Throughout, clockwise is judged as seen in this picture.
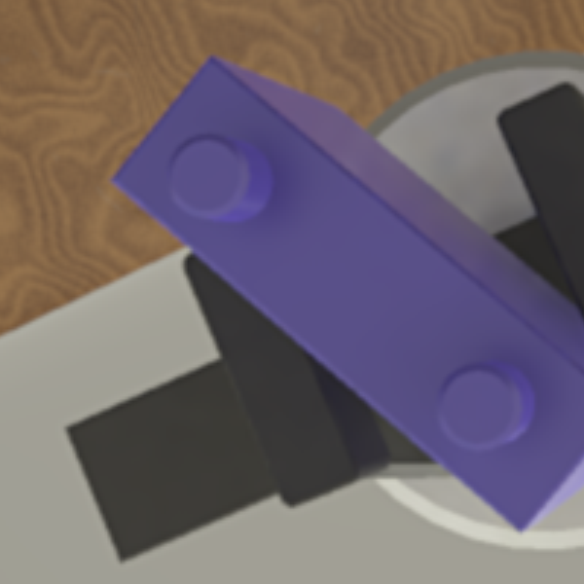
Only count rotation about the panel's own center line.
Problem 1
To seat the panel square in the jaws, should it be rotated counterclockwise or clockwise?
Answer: clockwise
